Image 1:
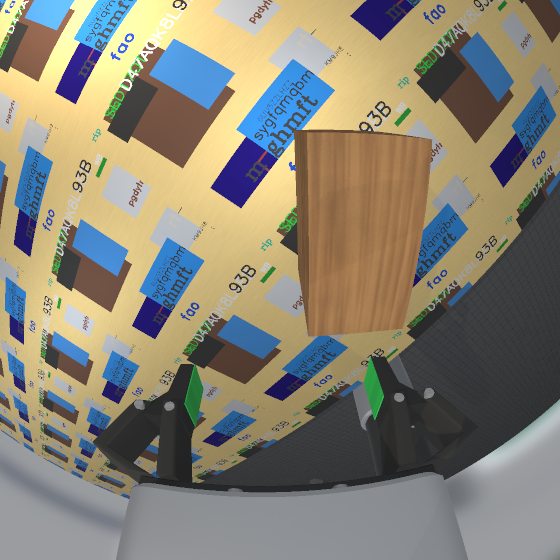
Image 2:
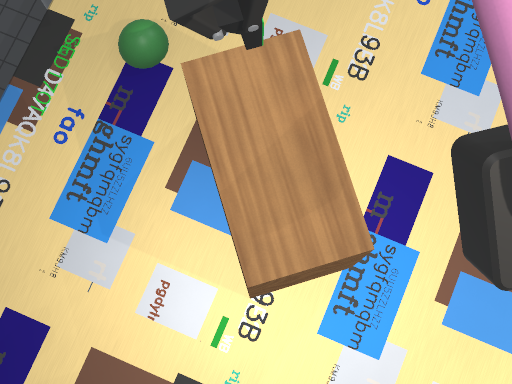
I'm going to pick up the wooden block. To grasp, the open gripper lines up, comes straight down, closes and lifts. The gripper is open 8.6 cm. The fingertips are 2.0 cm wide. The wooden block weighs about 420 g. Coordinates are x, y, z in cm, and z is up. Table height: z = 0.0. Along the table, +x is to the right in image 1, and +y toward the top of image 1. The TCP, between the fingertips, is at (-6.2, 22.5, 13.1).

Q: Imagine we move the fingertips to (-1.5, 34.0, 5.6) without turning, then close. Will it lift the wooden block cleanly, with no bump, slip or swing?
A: Yes.
